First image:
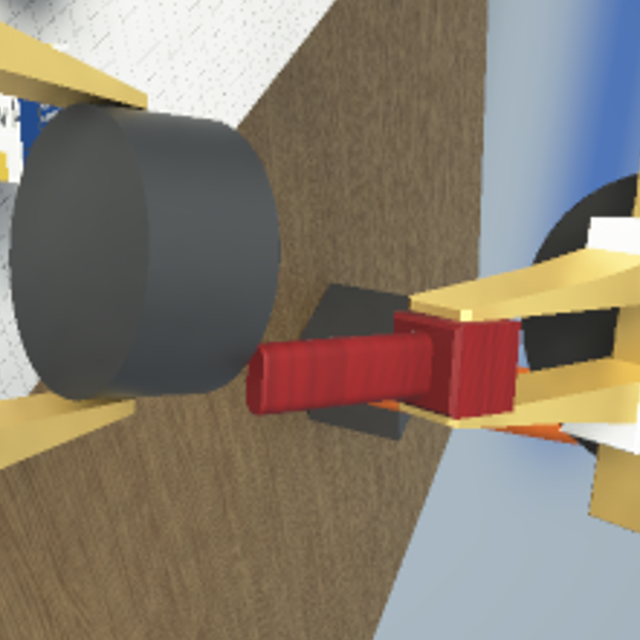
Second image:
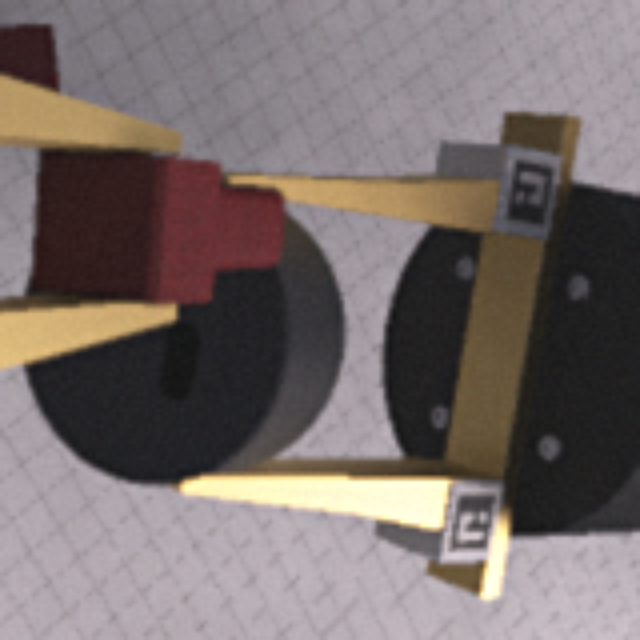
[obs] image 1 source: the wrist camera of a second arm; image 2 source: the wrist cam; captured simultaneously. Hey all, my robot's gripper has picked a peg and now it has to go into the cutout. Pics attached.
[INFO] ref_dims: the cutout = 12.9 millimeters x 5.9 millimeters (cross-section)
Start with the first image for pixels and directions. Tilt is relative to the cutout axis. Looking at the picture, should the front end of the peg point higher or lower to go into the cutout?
higher
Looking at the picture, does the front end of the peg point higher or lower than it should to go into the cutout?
lower
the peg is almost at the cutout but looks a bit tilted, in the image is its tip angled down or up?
its tip is angled down.
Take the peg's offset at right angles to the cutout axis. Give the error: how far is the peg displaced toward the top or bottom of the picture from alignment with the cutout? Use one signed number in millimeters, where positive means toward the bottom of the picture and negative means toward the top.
+24.7 mm
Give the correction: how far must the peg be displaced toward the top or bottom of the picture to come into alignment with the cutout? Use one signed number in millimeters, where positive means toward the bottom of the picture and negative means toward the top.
-24.7 mm
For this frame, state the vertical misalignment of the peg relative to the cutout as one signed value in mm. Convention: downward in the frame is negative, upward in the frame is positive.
-24.7 mm
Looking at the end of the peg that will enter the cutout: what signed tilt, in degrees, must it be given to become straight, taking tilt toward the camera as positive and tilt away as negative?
2.1°
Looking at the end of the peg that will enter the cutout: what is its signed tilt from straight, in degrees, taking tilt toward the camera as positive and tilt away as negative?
-2.1°
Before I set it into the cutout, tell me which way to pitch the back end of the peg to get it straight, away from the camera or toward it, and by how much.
Away from the camera by 2.1°
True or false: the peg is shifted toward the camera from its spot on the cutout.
True
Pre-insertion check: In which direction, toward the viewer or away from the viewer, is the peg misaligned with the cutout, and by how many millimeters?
Toward the viewer, 10.6 mm
